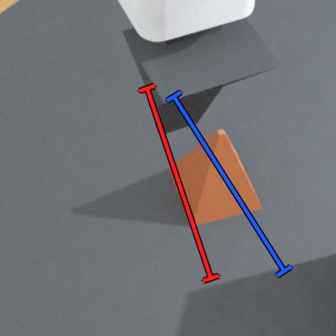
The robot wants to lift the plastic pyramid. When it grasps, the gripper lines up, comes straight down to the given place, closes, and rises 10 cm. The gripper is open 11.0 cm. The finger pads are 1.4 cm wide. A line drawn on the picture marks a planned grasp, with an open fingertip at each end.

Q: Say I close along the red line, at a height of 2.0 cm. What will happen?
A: The fingers miss it, and close on air.
